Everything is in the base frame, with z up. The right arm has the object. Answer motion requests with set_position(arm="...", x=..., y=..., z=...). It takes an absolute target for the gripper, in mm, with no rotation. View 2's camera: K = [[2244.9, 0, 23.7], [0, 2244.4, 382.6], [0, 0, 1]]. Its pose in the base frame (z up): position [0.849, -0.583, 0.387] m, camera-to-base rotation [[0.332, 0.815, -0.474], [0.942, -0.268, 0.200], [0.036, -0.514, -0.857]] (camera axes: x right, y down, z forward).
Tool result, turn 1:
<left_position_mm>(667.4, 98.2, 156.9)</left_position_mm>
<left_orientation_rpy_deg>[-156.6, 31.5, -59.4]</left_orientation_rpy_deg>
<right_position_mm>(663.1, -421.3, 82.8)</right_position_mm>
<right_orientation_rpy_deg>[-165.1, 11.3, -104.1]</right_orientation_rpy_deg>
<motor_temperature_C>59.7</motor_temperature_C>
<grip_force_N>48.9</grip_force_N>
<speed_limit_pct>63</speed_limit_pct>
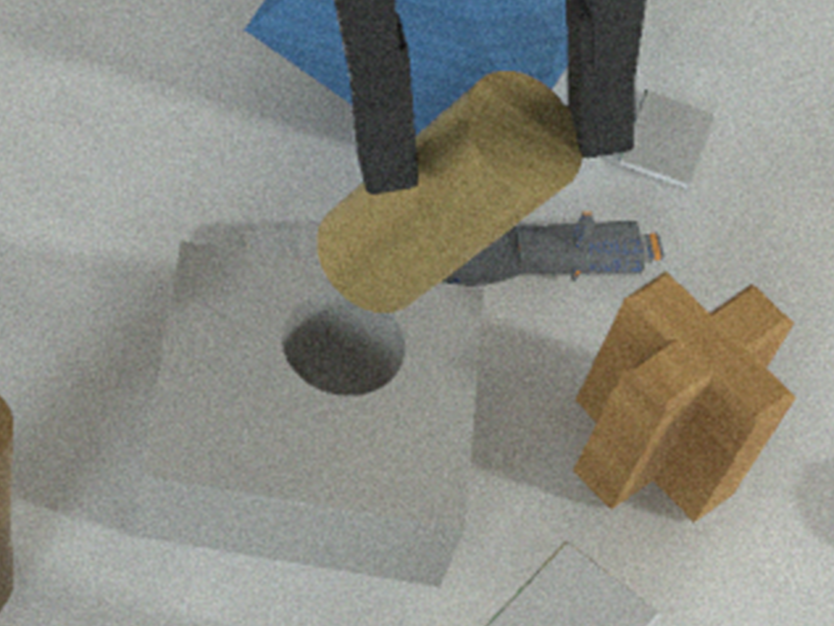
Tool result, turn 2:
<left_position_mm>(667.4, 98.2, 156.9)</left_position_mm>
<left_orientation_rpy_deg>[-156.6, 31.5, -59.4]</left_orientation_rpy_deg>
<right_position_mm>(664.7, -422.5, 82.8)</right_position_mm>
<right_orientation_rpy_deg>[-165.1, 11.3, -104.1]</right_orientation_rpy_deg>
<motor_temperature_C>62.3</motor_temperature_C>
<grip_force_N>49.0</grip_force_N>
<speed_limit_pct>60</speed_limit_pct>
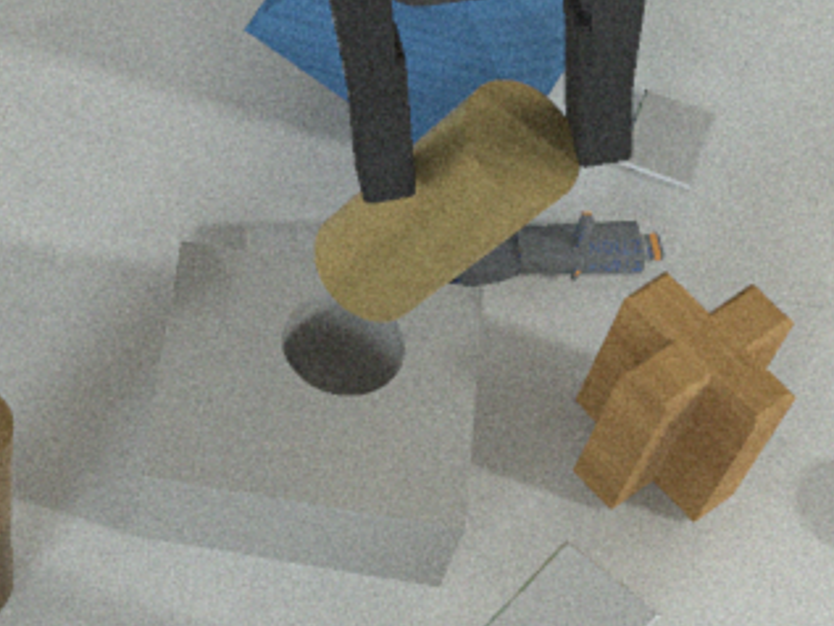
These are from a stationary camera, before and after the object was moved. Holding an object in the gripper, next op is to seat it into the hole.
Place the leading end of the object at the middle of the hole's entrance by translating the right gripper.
set_position(arm="right", x=667.6, y=-425.1, z=61.5)
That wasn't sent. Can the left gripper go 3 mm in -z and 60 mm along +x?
set_position(arm="left", x=727.4, y=98.2, z=153.9)
